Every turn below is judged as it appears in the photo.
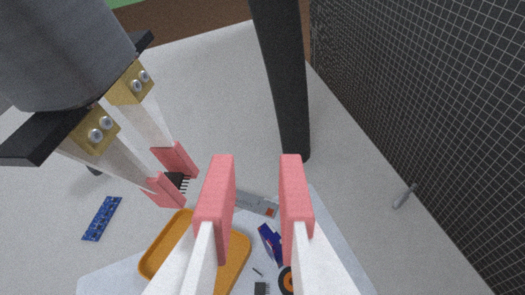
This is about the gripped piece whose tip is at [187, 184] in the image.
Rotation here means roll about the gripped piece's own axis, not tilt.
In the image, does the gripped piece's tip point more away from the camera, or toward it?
Toward
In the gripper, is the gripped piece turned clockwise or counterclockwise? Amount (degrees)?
9° counterclockwise
